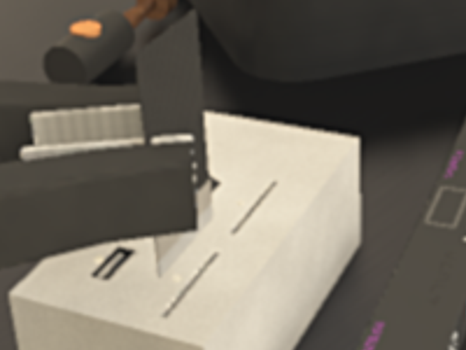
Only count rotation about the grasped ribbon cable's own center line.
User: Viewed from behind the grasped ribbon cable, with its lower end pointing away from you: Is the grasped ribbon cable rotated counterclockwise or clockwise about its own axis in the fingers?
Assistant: Clockwise
